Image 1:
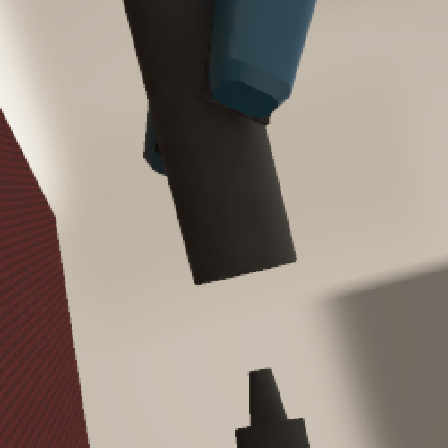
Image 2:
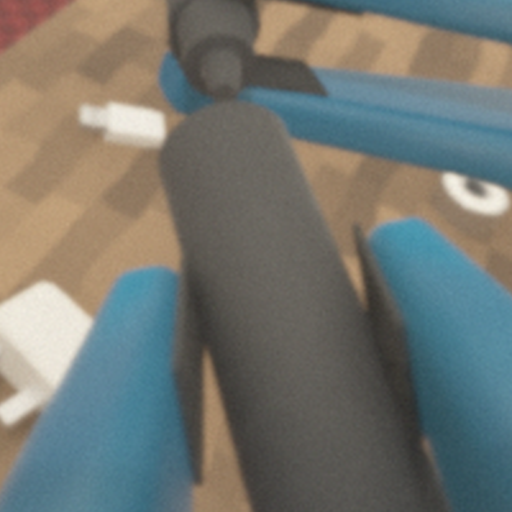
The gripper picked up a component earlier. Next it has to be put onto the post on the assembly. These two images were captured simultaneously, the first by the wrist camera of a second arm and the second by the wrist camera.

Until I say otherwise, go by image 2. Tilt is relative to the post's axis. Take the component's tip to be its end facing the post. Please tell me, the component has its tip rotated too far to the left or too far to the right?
Too far to the left.
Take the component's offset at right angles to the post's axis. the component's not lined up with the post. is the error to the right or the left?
to the left
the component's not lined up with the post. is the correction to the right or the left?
to the right
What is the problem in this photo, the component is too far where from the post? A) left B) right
A
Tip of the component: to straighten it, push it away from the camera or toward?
Away
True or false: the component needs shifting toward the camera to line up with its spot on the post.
False
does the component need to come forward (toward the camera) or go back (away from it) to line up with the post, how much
back, 0.9 mm
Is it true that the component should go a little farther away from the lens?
Yes
